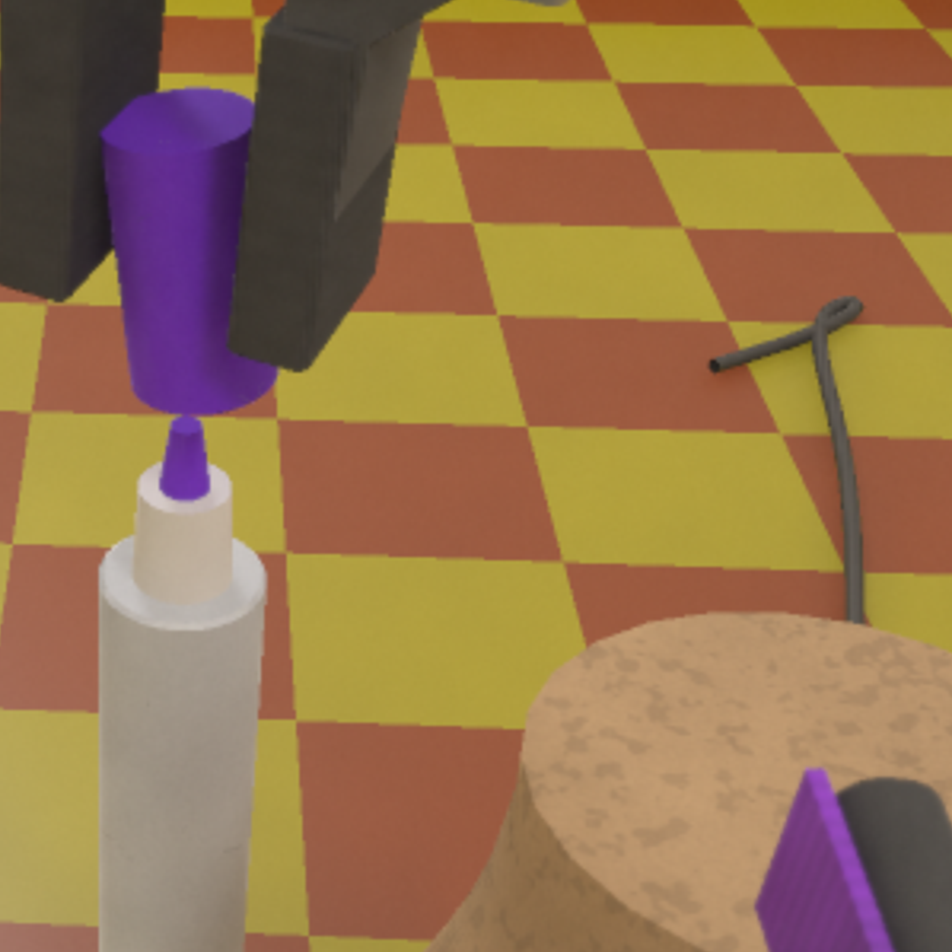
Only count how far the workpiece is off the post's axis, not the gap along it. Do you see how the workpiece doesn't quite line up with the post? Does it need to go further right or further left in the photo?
It needs to go further left.
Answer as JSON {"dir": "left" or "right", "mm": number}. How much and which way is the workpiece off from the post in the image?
{"dir": "right", "mm": 2}
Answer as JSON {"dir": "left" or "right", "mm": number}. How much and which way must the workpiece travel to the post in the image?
{"dir": "left", "mm": 2}
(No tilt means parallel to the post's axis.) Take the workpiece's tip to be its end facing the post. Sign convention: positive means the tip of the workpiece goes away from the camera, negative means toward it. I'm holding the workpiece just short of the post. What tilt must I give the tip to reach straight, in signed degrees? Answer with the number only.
2
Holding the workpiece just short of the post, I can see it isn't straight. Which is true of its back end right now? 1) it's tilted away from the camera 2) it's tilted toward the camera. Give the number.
1
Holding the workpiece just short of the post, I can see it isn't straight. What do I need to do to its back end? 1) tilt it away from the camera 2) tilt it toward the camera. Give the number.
2
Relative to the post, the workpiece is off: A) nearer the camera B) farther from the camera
A
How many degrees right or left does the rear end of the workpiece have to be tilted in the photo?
7° right.
